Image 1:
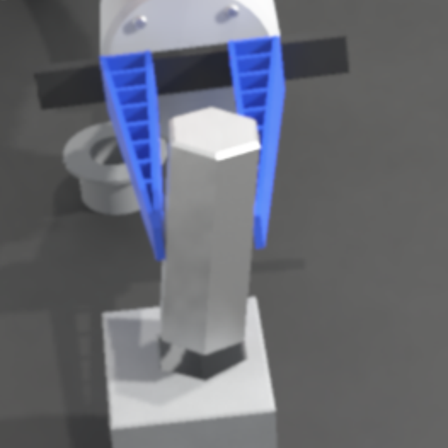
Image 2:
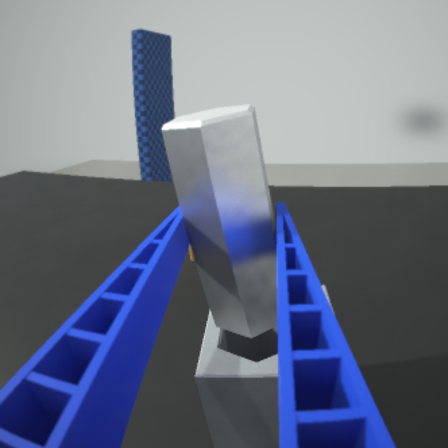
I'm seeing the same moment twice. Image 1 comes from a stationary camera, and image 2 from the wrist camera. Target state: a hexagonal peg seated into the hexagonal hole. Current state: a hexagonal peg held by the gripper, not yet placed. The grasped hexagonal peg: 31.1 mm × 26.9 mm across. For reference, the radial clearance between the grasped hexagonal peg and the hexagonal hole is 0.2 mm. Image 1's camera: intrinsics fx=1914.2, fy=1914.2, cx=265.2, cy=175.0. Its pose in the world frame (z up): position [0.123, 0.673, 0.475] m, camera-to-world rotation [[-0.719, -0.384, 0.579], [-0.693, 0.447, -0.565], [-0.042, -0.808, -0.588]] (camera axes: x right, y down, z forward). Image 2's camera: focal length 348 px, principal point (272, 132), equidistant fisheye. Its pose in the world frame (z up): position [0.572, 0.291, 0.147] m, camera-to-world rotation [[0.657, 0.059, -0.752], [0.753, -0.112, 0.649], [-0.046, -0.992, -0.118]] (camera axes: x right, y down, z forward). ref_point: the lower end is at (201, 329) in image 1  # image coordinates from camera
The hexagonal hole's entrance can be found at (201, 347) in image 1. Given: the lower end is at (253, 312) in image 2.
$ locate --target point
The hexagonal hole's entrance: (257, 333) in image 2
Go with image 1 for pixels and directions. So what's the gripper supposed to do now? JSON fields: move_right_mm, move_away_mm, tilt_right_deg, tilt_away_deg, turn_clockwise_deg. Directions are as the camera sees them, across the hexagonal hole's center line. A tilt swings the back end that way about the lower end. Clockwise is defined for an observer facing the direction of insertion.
{"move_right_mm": -0.7, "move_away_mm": 1.7, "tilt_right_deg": -7, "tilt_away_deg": -4, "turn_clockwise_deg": -2}
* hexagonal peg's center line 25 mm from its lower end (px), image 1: (205, 265)
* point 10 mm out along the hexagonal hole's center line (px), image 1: (199, 324)
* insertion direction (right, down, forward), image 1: [0.04, 0.81, 0.59]
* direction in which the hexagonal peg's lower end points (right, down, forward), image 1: [-0.07, 0.85, 0.52]
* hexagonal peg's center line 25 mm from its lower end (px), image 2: (240, 258)
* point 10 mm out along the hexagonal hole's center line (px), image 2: (255, 313)
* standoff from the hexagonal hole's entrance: 0.0092 m
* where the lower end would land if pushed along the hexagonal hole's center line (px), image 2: (255, 330)
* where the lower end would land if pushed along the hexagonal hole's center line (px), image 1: (203, 350)
